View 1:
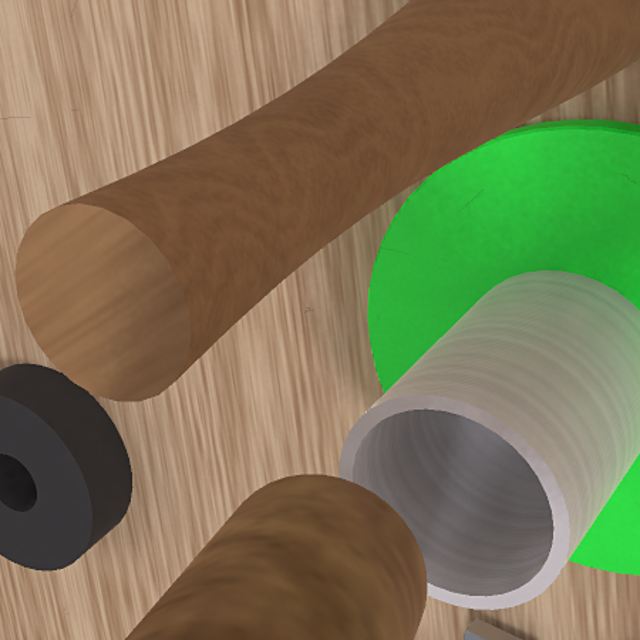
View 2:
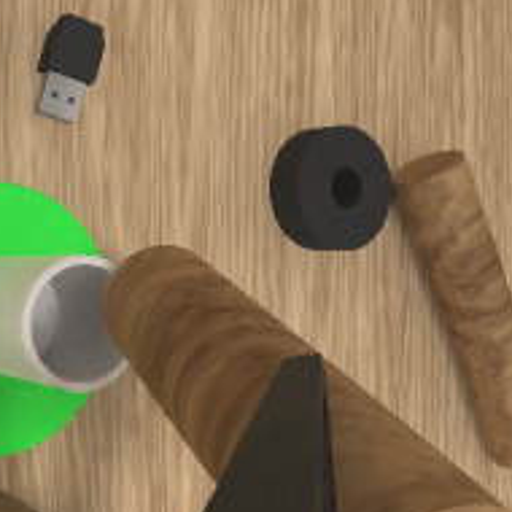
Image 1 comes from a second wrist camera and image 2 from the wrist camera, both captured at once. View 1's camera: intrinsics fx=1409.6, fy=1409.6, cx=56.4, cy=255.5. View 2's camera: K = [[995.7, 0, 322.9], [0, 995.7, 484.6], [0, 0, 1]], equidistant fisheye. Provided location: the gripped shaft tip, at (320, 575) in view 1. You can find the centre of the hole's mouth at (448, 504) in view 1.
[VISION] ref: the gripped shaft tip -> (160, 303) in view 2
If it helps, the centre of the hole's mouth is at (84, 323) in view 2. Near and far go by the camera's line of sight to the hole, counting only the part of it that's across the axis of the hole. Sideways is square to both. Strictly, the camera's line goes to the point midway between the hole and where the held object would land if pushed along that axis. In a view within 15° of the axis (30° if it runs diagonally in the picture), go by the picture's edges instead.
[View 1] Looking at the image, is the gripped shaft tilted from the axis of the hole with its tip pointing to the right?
no
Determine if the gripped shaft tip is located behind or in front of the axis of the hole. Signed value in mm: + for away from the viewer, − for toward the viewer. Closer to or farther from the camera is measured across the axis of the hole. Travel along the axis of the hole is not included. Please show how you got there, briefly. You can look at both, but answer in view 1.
View 1: tip at (320, 575), hole at (448, 504)
View 2: tip at (160, 303), hole at (84, 323)
Let g be the gap along the axis, d the offset away from view 1's camera, and s the offset to the right in view 1
s ≈ -6.4 mm
In view 1 it looks 18.0 mm out along the axis: 0.63 g + 0.77 d + 0.02 s = 18.0
In view 2 it looks -6.8 mm across the axis (down is positive): -0.88 d - 0.47 s = -6.8
Solving: g = 15.2 mm, d = 11.1 mm
Answer: 11.1
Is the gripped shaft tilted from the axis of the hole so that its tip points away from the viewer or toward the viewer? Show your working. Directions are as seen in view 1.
If it were straight, the gripped shaft would be seen about 45° from end-on
It's seen about 24° from end-on
Its rear end leans 45 - 24 = 21° toward the viewer, so its tip points away from the viewer
Answer: away
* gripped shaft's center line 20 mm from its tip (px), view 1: (285, 634)
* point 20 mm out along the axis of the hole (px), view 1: (383, 582)
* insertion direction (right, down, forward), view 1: [0.60, -0.36, 0.71]
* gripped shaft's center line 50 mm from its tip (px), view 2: (232, 379)
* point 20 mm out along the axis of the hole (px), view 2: (127, 329)
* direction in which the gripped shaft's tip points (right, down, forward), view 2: [-0.41, -0.44, 0.80]
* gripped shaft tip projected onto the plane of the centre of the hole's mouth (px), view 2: (127, 300)
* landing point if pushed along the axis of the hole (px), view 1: (370, 519)
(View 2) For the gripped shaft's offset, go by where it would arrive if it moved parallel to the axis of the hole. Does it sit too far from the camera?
Yes.
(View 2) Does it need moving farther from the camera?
No.
